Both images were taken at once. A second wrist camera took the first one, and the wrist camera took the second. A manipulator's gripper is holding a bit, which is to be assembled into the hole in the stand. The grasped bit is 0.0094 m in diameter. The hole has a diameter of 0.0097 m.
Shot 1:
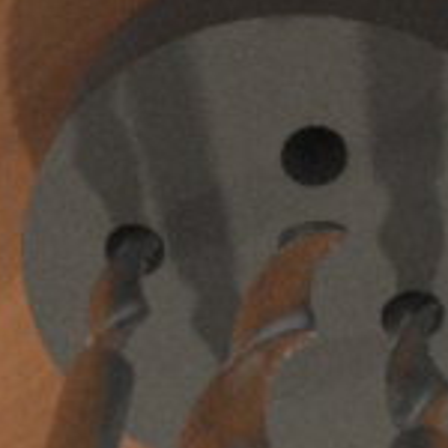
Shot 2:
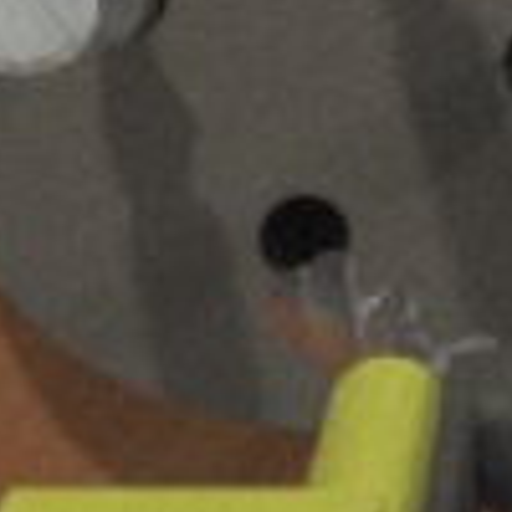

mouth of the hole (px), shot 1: (314, 156)
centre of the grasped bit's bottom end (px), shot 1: (312, 236)
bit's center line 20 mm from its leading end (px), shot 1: (277, 319)
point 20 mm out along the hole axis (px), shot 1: (311, 224)
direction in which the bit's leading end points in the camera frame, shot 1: [0.34, -0.59, 0.73]
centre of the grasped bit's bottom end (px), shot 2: (308, 289)
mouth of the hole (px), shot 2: (305, 239)
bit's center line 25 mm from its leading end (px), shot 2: (369, 332)
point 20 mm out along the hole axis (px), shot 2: (307, 266)
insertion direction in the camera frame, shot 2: [-0.16, -0.11, 0.98]
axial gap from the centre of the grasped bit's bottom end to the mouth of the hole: 25.4 mm
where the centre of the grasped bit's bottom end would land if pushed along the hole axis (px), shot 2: (305, 252)
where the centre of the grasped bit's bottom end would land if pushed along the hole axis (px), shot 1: (315, 147)
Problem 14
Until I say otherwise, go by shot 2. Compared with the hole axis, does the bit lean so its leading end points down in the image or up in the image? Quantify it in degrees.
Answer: 0°
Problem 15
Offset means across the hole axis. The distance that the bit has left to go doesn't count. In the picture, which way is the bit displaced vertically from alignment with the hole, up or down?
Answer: Down
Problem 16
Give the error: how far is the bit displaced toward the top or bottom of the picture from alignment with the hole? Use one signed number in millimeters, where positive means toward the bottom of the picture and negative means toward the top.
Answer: +1.4 mm
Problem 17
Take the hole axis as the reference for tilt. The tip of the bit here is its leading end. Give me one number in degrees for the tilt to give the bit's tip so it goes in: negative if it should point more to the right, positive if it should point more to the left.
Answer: -10°
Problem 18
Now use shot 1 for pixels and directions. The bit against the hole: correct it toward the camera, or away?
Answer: away
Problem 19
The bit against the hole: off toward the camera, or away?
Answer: toward the camera
